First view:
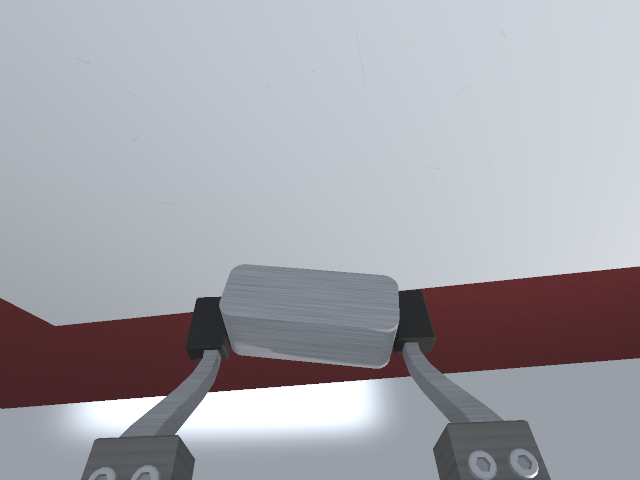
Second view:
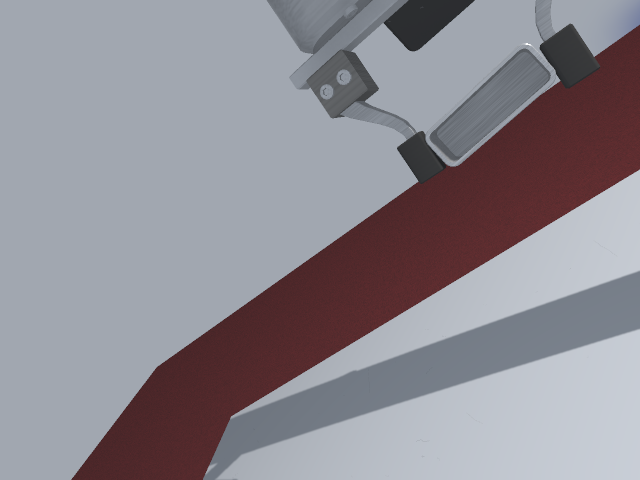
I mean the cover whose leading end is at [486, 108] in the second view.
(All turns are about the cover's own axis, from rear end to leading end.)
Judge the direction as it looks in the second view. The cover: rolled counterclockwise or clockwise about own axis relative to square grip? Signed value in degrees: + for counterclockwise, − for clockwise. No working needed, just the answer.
8.4
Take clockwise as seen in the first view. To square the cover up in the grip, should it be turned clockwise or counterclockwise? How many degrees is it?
8.4° counterclockwise
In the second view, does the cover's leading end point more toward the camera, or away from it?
toward
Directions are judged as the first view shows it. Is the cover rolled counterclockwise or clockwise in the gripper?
clockwise
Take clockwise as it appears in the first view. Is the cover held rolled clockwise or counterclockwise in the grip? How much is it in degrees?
8.4° clockwise
